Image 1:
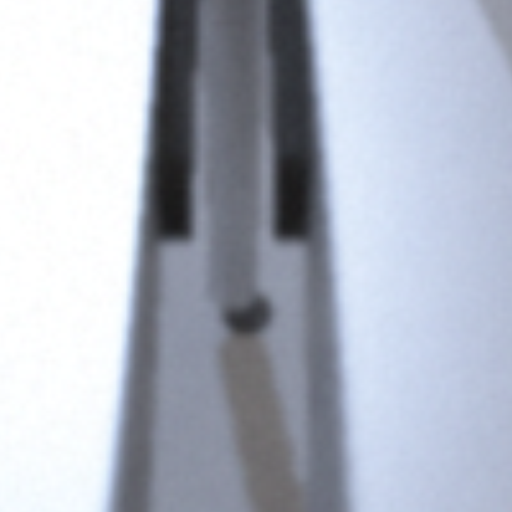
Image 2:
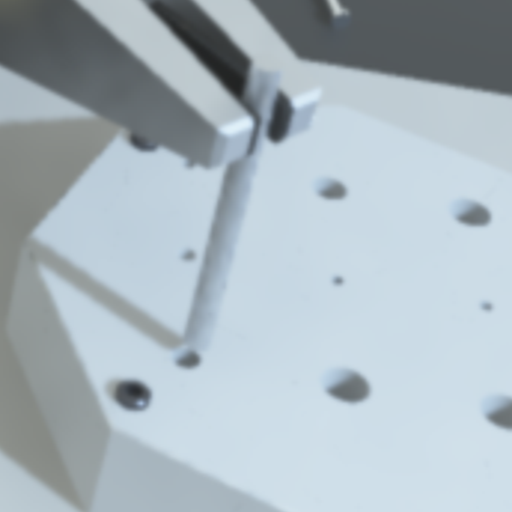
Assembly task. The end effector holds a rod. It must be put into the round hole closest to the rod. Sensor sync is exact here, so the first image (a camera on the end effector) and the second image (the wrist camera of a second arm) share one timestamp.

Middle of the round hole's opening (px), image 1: (246, 313)
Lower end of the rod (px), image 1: (232, 289)
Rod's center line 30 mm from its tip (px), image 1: (233, 81)
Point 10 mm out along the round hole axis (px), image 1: (244, 255)
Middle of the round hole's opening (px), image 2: (185, 357)
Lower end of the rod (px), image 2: (196, 342)
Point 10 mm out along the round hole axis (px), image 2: (196, 316)
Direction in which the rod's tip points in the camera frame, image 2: [-0.12, 0.77, 0.63]
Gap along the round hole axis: 4 mm
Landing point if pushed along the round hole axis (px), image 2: (192, 356)
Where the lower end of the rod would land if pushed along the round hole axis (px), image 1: (233, 309)
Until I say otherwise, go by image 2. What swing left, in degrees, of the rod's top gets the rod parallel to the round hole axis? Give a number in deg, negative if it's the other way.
-1
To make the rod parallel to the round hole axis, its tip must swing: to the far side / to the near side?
Near side
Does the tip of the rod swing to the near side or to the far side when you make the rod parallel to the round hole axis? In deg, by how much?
Near side, 2°
